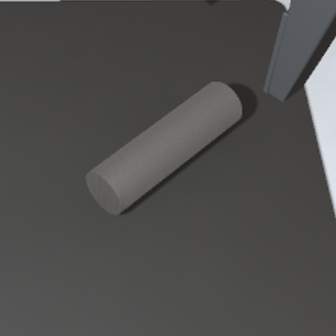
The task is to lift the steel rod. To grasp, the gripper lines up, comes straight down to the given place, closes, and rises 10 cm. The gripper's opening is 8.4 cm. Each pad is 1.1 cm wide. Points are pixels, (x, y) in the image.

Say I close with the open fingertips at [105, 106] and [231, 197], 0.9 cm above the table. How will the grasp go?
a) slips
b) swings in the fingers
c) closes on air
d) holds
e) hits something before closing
d
